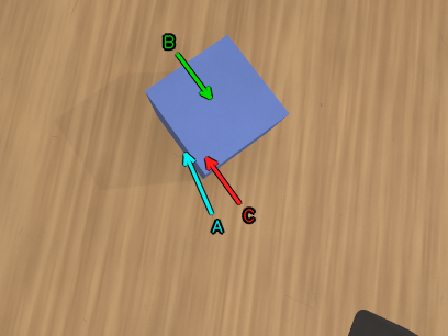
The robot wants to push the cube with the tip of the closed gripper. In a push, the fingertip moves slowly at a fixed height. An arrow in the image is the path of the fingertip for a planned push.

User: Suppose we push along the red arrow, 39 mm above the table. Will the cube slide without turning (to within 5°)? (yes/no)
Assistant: no
